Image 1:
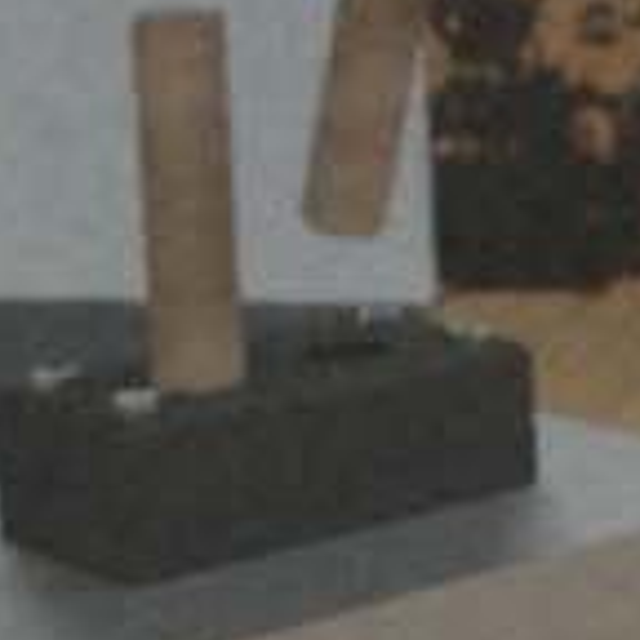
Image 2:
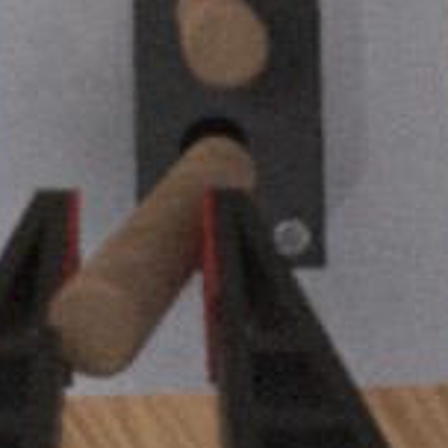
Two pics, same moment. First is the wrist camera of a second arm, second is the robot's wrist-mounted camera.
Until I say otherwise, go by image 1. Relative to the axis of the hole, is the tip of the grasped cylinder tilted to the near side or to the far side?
far side

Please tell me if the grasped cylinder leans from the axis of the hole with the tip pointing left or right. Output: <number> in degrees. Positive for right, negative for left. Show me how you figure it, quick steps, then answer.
Tip at (341, 224)
20 mm back along its center line: (371, 65)
If it were straight, that would be at (333, 57)
The difference has a component of 37.5 px right
At about 8.58 px/mm, that's 37.5 / 8.58 = 4.4 mm
Its tail end leans asin(4.4 / 20) = 13° that way, so its tip points left
Answer: -13
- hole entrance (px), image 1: (347, 350)
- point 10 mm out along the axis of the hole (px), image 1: (343, 268)
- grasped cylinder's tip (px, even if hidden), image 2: (220, 172)
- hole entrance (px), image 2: (214, 150)
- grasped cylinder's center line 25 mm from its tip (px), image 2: (175, 228)
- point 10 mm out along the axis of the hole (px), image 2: (217, 164)
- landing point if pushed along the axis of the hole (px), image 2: (214, 151)
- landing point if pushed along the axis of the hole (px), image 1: (347, 350)

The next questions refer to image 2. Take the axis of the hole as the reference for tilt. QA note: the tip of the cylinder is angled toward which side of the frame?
Right

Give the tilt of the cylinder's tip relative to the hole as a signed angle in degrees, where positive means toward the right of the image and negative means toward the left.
+16°
